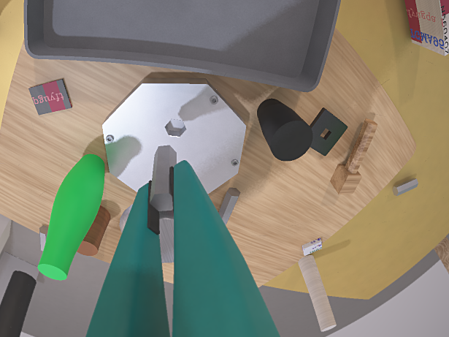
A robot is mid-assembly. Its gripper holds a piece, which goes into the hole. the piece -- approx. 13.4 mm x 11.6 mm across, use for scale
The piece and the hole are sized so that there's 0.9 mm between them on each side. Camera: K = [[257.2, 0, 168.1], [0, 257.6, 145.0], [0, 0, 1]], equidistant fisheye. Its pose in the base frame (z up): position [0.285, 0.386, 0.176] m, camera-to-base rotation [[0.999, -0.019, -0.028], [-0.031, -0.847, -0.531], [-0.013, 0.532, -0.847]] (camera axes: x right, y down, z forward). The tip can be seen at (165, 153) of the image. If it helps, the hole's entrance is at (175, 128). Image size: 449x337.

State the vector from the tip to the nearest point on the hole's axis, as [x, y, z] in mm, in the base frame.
[6.4, -1.4, 0.0]

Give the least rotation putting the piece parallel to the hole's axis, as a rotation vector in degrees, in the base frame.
[0, 0, 0]

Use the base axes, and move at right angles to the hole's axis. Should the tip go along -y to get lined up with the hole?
yes

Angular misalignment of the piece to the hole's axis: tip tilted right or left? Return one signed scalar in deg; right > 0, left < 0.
0

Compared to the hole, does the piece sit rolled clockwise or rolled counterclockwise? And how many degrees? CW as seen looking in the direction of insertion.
counterclockwise, 15 degrees

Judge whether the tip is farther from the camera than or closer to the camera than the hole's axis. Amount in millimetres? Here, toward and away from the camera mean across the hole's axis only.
closer, 1.2 mm
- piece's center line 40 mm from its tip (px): (163, 200)
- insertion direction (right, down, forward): [0.01, -0.53, 0.85]
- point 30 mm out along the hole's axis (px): (176, 151)
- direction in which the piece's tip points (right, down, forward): [0.01, -0.53, 0.85]
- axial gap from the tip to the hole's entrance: 34.5 mm
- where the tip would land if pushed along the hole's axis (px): (166, 126)
